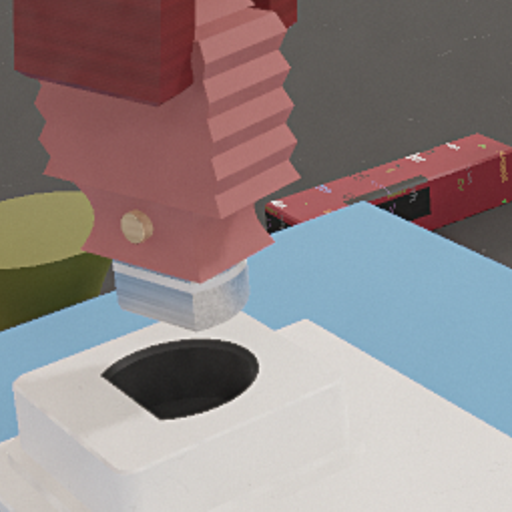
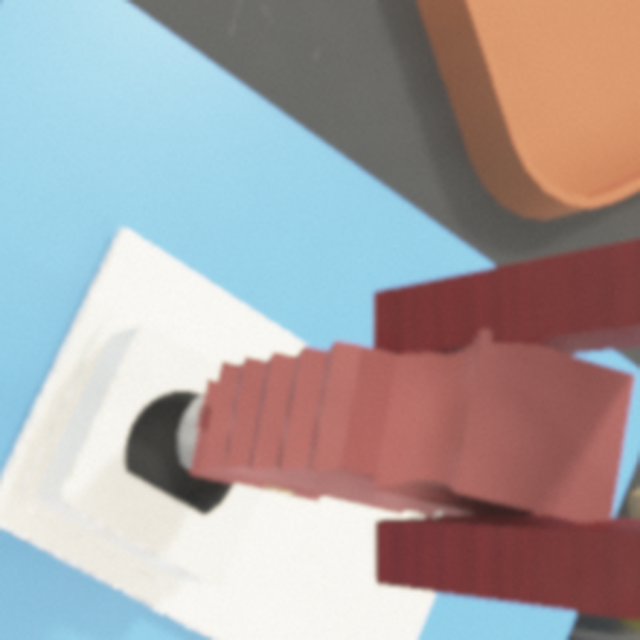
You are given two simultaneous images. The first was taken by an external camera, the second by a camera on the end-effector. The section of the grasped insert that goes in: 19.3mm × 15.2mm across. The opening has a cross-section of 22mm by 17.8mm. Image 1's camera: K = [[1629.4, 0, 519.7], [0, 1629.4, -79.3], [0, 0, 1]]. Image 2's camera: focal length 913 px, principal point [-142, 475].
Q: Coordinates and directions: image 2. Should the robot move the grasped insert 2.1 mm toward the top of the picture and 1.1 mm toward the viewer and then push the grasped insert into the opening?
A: Not yet. That move goes the wrong way. Twist the grasped insert 15.6° clockwise, as seen from its back end. Move the grasped insert 2.1 mm toward the bottom of the picture and 1.1 mm toward the viewer. Then push it straight in.
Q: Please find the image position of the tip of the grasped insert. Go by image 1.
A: [184, 305]
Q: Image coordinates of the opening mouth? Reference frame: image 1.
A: [177, 377]
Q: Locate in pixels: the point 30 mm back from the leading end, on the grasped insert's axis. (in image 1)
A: [163, 112]
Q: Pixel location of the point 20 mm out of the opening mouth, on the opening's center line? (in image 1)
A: [163, 251]
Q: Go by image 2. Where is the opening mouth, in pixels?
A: [182, 455]
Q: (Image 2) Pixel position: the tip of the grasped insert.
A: [225, 442]
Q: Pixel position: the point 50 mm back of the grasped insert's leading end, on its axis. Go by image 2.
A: [500, 433]
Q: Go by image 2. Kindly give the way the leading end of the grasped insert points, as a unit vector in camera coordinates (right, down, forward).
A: [-0.25, -0.01, 0.97]
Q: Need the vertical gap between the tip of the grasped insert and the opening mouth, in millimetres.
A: 10.6 mm
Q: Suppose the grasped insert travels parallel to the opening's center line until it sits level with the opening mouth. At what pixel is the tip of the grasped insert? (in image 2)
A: [188, 444]
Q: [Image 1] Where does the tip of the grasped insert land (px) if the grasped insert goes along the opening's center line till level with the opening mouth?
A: [191, 371]
